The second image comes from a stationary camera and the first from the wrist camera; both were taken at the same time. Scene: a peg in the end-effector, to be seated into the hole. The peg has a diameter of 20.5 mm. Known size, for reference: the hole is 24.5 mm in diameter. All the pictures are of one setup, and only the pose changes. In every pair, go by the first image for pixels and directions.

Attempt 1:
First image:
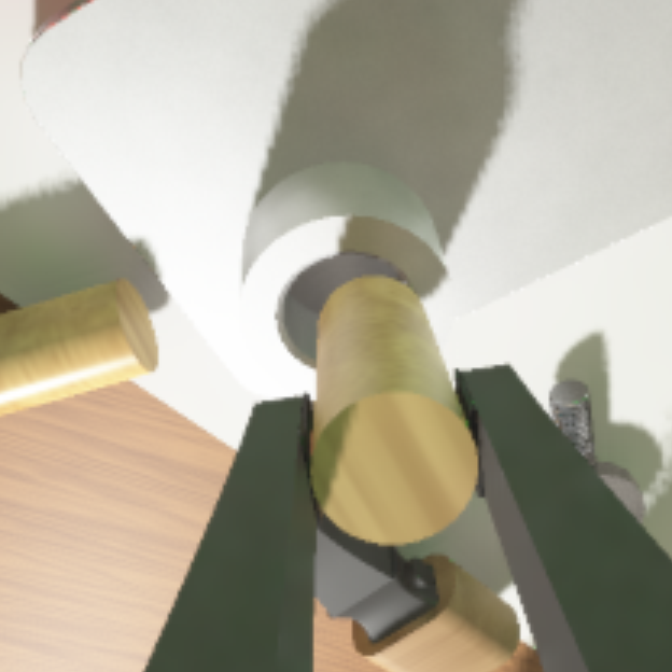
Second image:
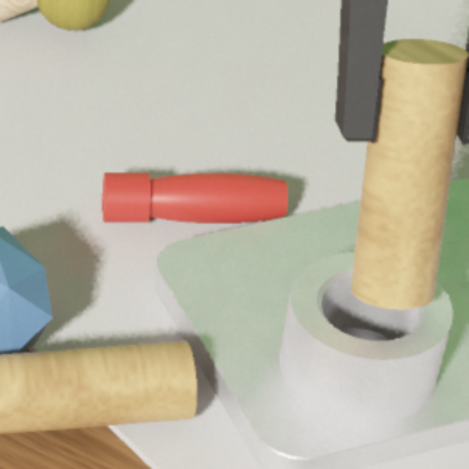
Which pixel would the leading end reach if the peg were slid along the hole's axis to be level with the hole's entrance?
(371, 316)
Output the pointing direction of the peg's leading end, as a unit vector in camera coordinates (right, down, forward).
[-0.04, -0.43, 0.90]

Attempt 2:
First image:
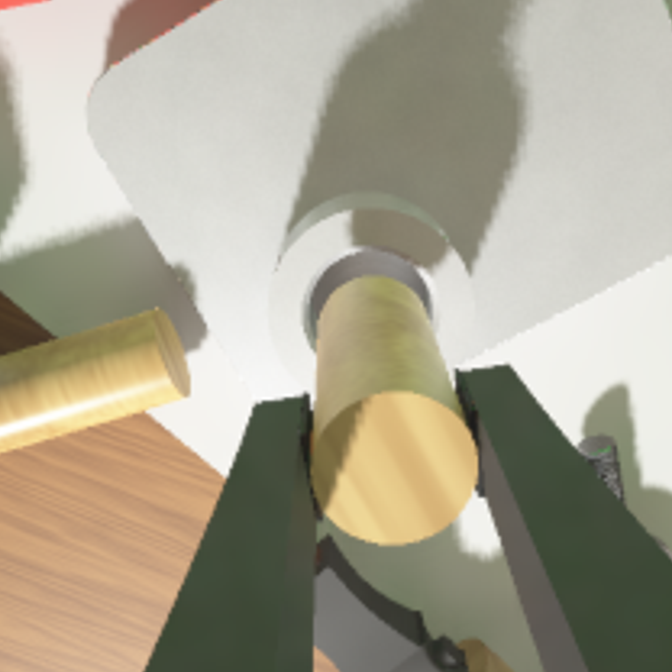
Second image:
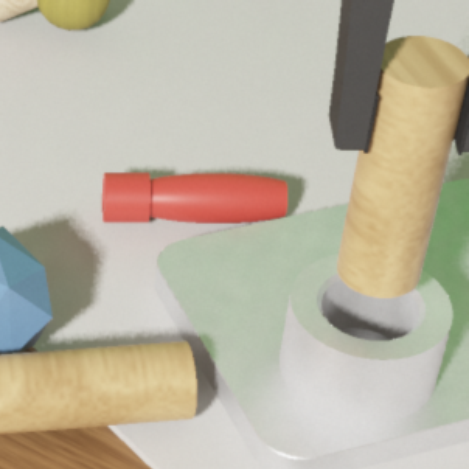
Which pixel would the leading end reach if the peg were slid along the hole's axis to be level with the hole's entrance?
(371, 315)
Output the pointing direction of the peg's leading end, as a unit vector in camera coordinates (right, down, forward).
[-0.04, -0.43, 0.90]
